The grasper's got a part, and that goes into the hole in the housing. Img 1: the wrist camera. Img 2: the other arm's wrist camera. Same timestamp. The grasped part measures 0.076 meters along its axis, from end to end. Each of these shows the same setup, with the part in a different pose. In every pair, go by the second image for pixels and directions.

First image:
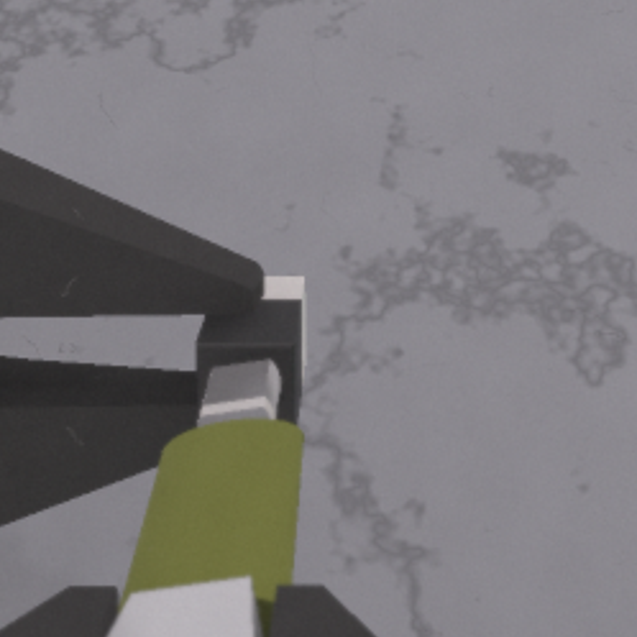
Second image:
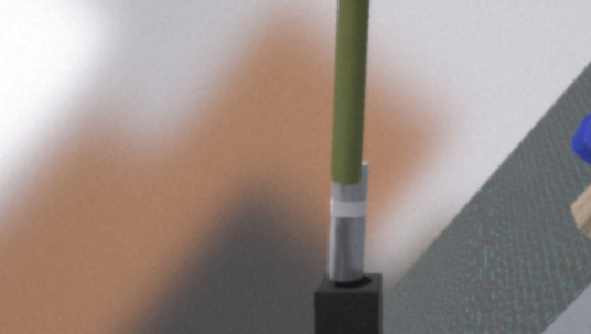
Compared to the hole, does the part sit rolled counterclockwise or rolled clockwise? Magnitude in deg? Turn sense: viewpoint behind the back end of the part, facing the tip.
counterclockwise, 8.7°
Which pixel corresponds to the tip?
(341, 275)

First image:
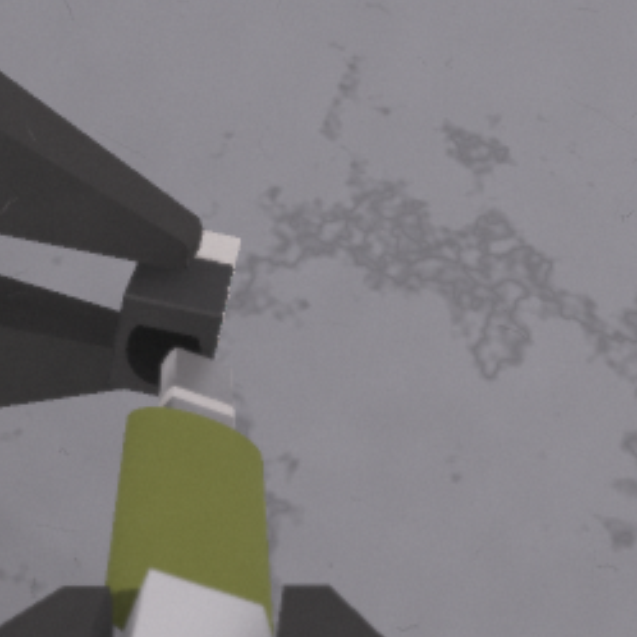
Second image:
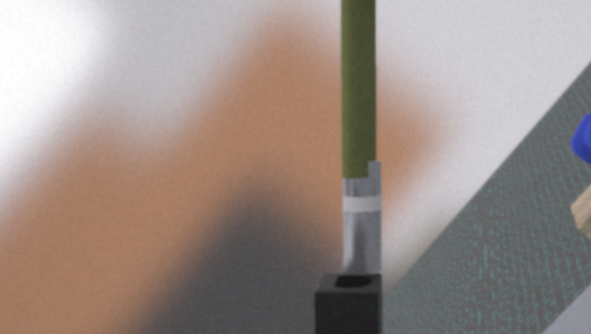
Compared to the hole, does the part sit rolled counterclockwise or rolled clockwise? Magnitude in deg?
clockwise, 9.7°
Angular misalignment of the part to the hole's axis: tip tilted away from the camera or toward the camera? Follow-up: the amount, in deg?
toward, 4.8°
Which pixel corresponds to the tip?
(360, 271)
